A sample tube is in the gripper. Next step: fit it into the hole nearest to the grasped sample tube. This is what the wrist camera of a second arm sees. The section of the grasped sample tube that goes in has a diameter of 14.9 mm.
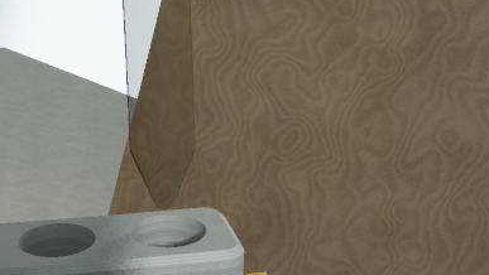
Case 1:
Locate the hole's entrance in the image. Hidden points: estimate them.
(167, 230)
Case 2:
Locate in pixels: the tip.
(164, 206)
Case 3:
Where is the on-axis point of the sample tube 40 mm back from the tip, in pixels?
(158, 31)
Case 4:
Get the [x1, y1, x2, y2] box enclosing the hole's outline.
[129, 214, 206, 247]
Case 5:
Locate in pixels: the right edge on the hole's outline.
(206, 229)
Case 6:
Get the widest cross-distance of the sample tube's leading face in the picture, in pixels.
16 px
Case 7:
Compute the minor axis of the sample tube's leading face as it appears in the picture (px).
5 px
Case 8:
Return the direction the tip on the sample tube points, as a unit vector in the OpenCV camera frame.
[0.06, 0.97, 0.24]
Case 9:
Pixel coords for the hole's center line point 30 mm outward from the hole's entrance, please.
(165, 100)
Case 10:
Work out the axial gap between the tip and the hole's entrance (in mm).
3 mm
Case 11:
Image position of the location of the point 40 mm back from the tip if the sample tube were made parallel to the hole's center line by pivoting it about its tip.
(159, 33)
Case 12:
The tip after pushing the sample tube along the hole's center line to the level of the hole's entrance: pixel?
(164, 220)
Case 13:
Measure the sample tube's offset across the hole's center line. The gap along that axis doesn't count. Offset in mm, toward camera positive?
-6 mm
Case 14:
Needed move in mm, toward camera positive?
6 mm
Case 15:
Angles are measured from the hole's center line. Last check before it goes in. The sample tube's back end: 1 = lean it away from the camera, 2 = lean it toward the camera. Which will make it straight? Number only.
2
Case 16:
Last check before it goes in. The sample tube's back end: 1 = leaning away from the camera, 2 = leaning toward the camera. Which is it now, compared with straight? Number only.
1
